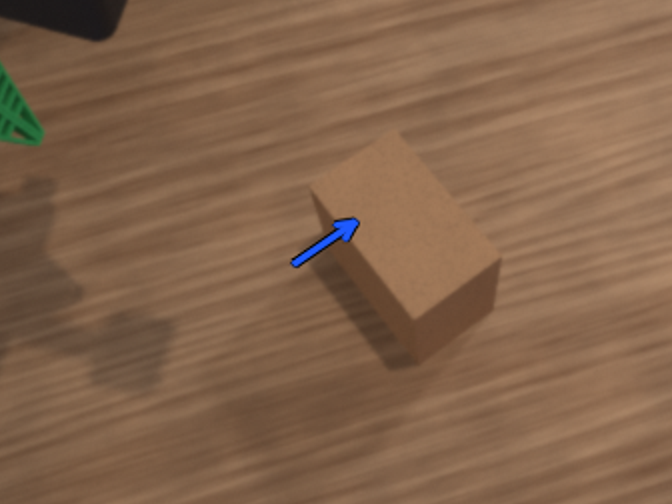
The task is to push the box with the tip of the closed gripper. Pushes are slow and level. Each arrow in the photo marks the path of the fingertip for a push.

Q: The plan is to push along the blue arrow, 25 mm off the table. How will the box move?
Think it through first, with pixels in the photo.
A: The push goes from (295, 263) to (354, 222).
In the photo, it goes mostly right.
The center of mass is at (406, 252). Projected to the push's height, it's at (408, 262).
The push's line passes above the center of mass.
Pushing right, above the center of mass, turns it clockwise.
Answer: It slides, and turns clockwise by about 15° (seen from above).
